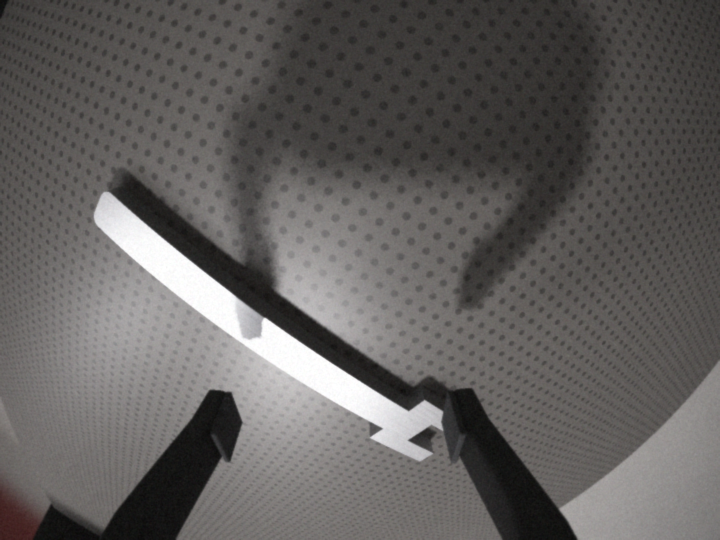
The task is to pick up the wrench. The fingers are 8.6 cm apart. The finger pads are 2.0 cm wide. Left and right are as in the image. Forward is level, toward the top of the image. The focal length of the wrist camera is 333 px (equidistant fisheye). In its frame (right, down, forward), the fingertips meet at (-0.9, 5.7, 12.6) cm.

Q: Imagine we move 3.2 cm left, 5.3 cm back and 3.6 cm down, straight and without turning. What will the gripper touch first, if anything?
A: The wrench

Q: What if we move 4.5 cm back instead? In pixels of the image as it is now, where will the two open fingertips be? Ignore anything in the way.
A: (258, 463) and (429, 463)

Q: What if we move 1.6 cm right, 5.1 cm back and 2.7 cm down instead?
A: (297, 433) and (448, 429)
